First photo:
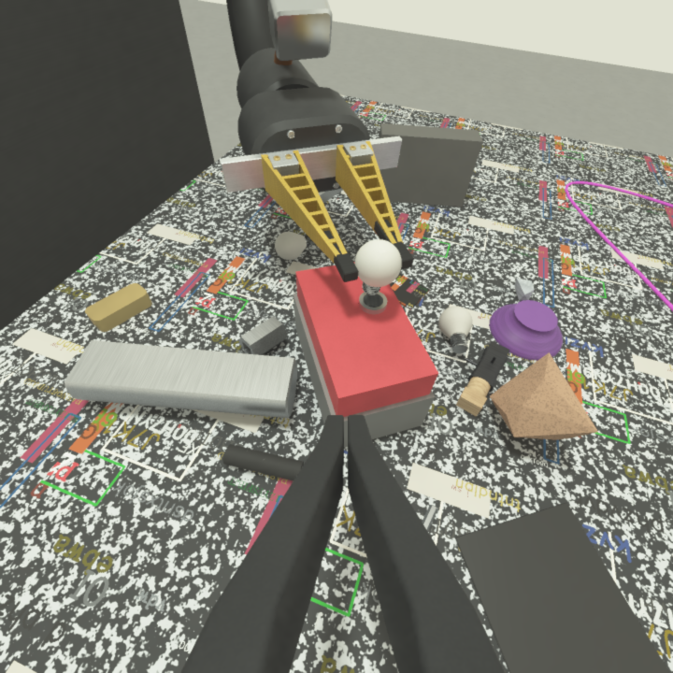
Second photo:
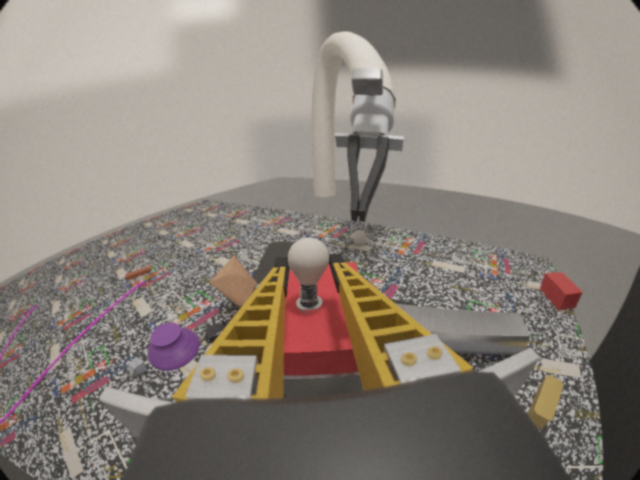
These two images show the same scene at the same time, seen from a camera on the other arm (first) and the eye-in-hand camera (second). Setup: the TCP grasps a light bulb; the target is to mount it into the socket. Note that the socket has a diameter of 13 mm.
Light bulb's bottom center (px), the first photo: (371, 287)
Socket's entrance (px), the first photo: (373, 300)
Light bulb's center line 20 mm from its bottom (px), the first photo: (376, 270)
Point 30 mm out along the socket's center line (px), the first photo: (379, 262)
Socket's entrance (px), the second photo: (309, 302)
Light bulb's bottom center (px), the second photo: (308, 299)
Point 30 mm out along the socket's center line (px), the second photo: (305, 263)
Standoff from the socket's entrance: 6.1 mm
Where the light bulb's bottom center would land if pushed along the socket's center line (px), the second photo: (309, 306)
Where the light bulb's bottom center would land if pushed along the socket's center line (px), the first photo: (370, 294)

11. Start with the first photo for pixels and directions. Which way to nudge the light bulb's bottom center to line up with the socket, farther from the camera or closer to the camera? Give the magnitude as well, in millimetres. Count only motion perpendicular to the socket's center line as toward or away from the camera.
4.7 mm closer

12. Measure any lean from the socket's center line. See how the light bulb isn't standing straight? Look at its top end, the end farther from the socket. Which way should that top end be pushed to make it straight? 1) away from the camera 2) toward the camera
1

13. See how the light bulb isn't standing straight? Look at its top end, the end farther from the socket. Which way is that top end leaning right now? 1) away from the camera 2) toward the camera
2

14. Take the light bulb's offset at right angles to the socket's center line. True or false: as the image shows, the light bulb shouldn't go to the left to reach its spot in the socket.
True

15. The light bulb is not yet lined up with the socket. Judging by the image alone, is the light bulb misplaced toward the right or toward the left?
Toward the left

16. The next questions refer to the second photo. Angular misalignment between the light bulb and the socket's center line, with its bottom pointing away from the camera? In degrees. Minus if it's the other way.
-17.0

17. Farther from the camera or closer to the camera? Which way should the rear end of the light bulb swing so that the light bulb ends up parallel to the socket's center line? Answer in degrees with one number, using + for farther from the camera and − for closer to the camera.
-17.0

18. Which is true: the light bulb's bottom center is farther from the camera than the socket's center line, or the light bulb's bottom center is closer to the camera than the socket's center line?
Closer

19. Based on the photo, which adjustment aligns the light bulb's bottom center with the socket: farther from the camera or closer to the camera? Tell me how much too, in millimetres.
5.3 mm farther
